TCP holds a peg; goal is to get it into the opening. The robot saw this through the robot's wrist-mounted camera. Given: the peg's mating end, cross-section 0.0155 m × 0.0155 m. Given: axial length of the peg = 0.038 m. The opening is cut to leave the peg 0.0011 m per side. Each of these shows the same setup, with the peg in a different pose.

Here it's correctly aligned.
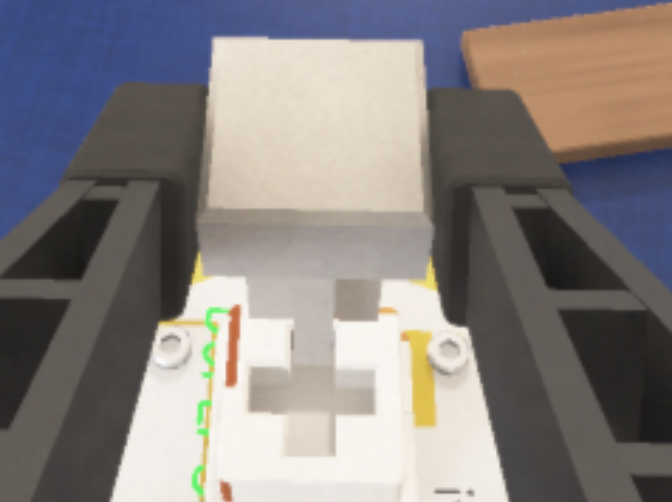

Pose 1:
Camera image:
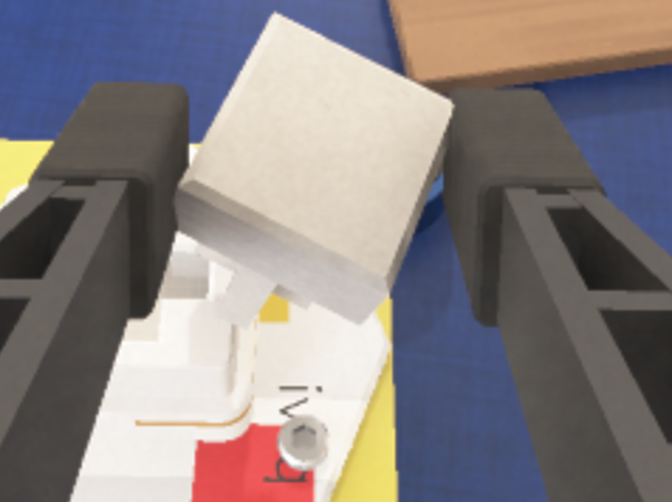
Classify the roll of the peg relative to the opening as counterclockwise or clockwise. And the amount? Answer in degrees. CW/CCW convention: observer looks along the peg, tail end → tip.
Clockwise, 21.5°
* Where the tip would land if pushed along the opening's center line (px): [258, 277]

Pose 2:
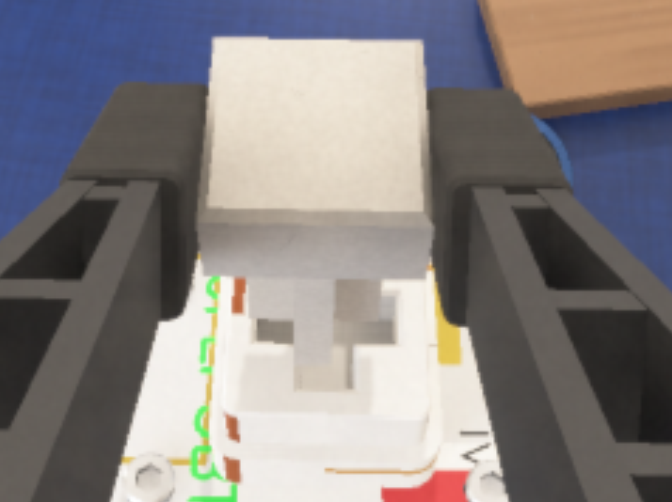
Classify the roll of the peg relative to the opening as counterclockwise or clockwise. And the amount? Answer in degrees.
0.0°
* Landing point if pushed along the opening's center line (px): [313, 321]

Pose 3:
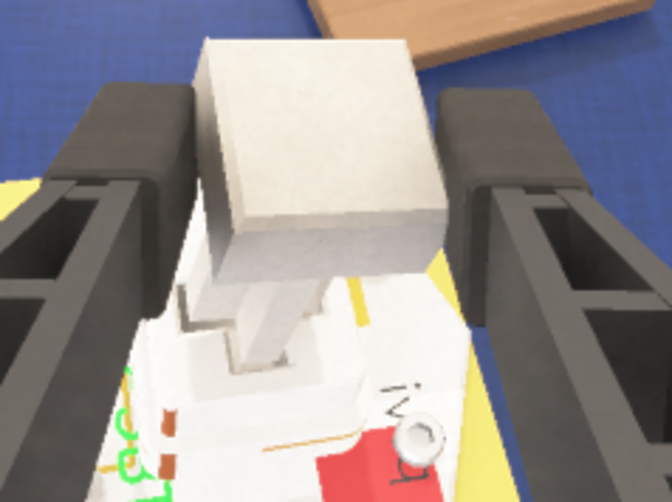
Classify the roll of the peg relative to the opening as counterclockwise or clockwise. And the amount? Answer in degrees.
Clockwise, 0.8°
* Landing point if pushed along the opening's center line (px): [248, 310]

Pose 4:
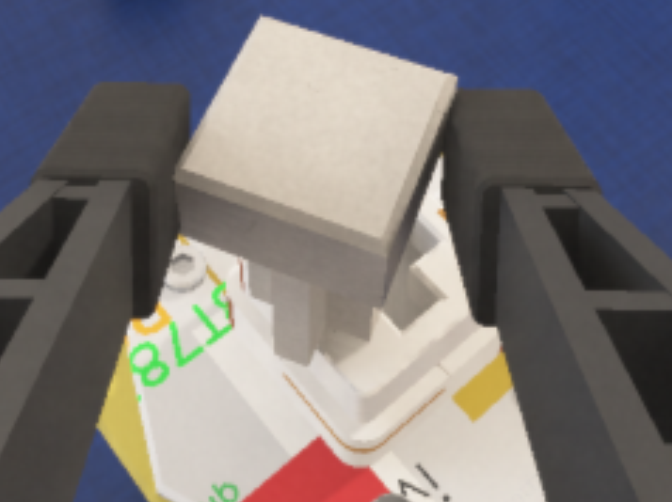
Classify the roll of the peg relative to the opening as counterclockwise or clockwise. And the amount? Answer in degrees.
Counterclockwise, 28.4°
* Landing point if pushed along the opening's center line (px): [315, 303]

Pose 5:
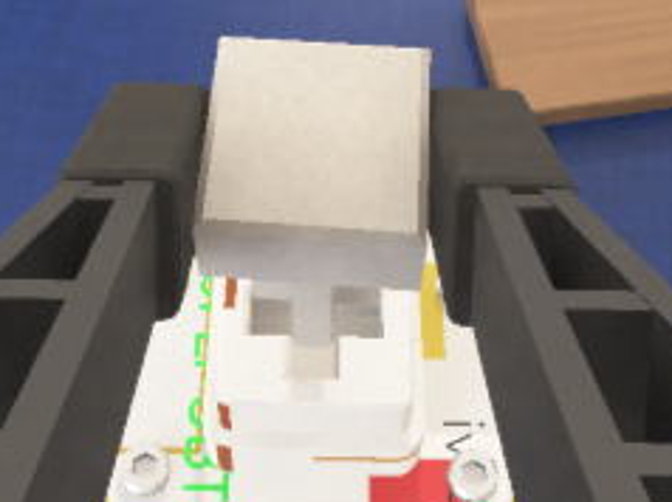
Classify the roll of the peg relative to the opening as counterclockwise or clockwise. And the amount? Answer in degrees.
Clockwise, 3.3°
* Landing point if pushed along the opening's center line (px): [316, 323]

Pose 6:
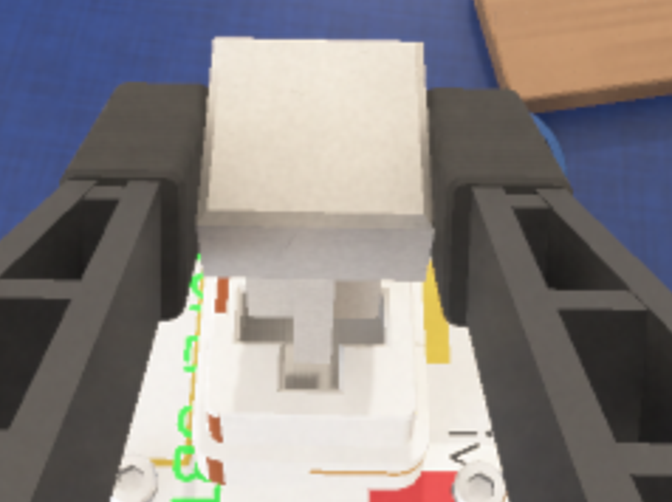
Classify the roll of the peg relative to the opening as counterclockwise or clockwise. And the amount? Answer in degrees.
0.0°
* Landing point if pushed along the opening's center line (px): [312, 308]

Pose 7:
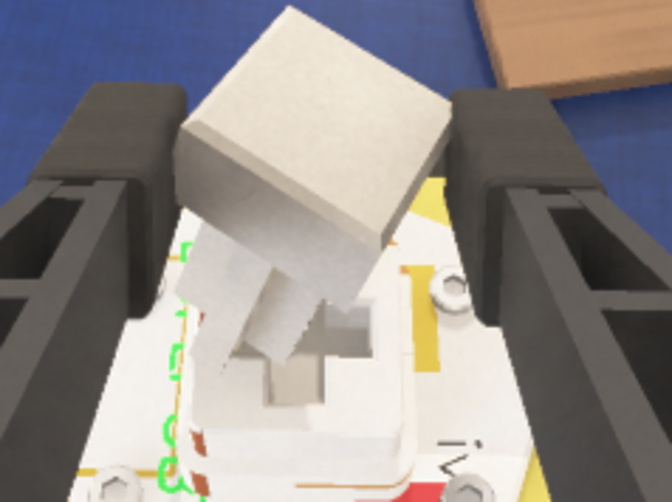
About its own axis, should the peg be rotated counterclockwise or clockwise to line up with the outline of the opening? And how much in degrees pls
Counterclockwise, 27.8°
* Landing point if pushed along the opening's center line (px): [237, 324]
